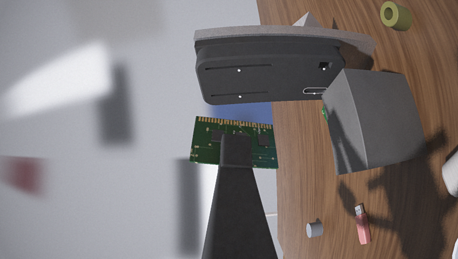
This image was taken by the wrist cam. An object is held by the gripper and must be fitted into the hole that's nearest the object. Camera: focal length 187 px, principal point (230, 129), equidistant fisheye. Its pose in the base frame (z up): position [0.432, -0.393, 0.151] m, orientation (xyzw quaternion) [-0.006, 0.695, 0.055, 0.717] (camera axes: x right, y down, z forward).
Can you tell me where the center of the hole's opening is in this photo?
(238, 66)
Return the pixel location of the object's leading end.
(235, 120)
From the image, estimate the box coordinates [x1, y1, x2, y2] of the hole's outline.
[205, 63, 272, 70]
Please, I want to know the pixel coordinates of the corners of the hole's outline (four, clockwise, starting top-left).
(205, 68), (272, 63), (272, 66), (205, 70)
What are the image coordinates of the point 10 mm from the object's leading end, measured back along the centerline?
(235, 133)
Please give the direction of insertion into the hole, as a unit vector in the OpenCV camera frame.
[-0.04, -0.85, 0.52]
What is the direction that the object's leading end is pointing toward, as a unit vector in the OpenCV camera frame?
[0.01, -0.80, 0.60]
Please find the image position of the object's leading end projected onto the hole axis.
(243, 112)
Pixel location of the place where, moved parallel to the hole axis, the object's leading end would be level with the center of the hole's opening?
(232, 75)
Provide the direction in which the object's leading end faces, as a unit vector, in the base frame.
[0.67, -0.75, -0.04]
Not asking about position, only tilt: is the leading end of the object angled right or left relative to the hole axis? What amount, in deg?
2° right
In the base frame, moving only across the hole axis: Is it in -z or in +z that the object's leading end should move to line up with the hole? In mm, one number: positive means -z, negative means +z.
6
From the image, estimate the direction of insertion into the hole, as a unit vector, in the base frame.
[0.59, -0.81, 0.00]
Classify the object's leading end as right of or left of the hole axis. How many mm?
6 mm left
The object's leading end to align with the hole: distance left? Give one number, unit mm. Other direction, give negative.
-6
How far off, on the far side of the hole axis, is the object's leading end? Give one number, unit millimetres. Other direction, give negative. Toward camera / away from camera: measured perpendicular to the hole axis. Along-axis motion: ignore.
9
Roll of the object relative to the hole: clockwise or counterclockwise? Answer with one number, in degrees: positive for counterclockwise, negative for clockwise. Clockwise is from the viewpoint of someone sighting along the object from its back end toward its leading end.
-13
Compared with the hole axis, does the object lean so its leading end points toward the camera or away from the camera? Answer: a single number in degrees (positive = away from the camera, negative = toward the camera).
6
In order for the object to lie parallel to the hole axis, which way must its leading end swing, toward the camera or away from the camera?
Toward
